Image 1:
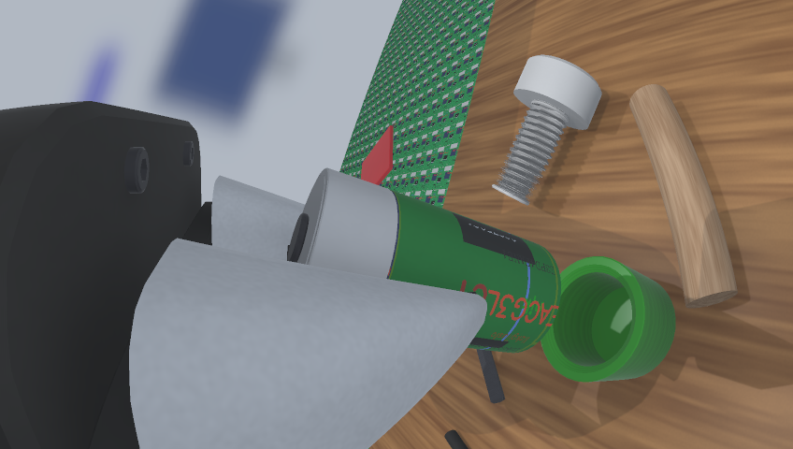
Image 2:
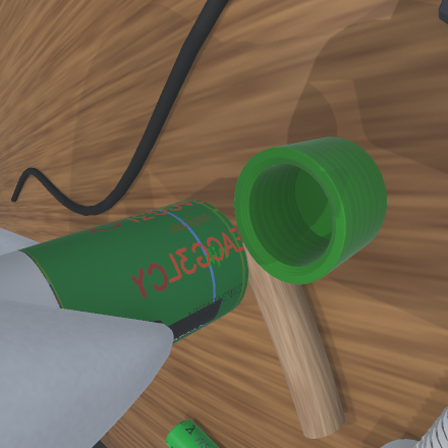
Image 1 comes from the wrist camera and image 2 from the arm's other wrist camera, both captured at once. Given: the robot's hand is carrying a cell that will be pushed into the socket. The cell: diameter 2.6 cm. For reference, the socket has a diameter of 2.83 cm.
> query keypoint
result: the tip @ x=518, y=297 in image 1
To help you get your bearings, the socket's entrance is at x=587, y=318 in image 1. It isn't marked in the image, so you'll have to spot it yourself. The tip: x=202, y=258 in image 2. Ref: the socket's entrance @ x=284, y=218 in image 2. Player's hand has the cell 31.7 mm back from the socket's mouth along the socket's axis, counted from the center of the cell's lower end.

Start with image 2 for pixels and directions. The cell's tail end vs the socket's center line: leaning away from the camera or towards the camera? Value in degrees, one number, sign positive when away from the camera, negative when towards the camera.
-3
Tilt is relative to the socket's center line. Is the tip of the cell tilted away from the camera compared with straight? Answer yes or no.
yes
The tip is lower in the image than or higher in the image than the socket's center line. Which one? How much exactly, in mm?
lower, 1.2 mm
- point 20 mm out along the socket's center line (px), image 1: x=547, y=309
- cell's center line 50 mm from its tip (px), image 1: x=301, y=239
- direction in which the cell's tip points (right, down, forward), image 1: [0.88, 0.28, 0.37]
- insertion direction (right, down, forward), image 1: [0.86, 0.29, 0.42]
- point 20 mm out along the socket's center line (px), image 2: x=236, y=238
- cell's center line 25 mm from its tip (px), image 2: x=105, y=298
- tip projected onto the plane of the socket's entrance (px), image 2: x=285, y=222
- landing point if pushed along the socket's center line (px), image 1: x=587, y=313
